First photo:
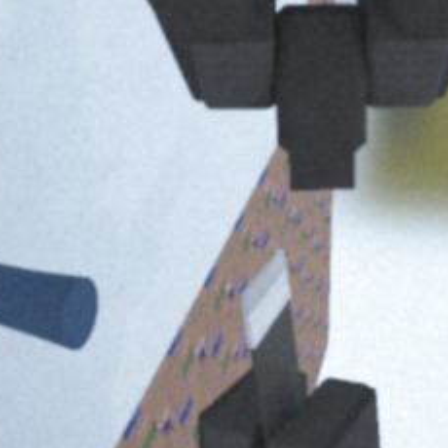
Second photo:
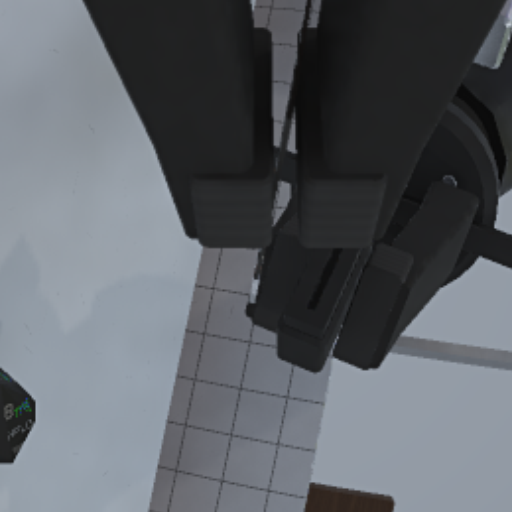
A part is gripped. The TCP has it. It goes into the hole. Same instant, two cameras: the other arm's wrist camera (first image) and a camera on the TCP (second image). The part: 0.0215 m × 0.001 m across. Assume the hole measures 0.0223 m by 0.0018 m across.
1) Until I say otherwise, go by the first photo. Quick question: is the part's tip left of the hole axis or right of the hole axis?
left
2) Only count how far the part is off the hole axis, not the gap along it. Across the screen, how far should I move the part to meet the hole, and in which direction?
9 mm to the right
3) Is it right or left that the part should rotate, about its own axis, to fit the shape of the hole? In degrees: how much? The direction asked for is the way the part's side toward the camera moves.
right, 15 deg
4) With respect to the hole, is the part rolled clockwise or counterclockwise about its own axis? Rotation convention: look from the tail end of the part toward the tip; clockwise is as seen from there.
counterclockwise
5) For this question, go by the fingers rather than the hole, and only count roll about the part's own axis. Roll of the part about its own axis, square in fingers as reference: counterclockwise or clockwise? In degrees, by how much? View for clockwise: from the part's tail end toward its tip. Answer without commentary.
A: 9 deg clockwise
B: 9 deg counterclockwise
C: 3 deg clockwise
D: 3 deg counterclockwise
A
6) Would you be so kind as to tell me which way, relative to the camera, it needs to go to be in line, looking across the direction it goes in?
Toward the camera
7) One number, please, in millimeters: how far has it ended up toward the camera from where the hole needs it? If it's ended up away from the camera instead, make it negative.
-14 mm
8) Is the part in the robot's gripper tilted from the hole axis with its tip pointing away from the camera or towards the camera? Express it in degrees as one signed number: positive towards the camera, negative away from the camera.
0
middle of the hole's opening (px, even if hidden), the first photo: (320, 164)
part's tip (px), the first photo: (263, 270)
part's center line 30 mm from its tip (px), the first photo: (284, 412)
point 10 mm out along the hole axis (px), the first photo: (320, 228)
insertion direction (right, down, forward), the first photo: [-0.02, -0.99, -0.10]
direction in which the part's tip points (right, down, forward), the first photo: [-0.13, -0.99, -0.09]
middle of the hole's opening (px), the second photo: (330, 264)
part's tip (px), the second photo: (261, 248)
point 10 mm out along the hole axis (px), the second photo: (334, 241)
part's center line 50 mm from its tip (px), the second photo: (298, 65)
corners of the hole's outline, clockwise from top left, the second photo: (345, 221), (353, 224), (314, 310), (306, 306)
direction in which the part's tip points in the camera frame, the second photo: [-0.05, 0.48, 0.87]
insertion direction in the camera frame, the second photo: [0.04, 0.52, 0.85]
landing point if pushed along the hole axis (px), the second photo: (262, 299)
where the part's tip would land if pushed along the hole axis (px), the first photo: (259, 147)
